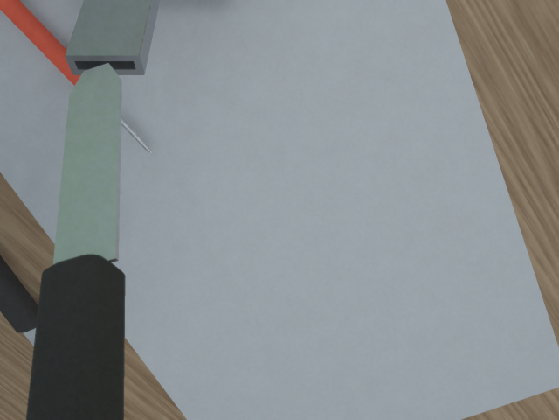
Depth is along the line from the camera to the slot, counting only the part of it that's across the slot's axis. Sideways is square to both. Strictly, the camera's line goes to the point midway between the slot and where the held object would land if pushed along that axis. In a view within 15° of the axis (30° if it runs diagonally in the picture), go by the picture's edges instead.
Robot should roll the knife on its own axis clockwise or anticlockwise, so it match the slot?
clockwise

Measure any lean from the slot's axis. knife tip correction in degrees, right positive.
8

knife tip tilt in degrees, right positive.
-8

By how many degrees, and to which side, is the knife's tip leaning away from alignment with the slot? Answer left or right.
8 degrees, left

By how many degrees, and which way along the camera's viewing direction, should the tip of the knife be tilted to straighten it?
4° toward the camera

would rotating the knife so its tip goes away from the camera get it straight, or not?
no

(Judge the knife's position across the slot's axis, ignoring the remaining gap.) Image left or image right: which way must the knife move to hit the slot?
Image right
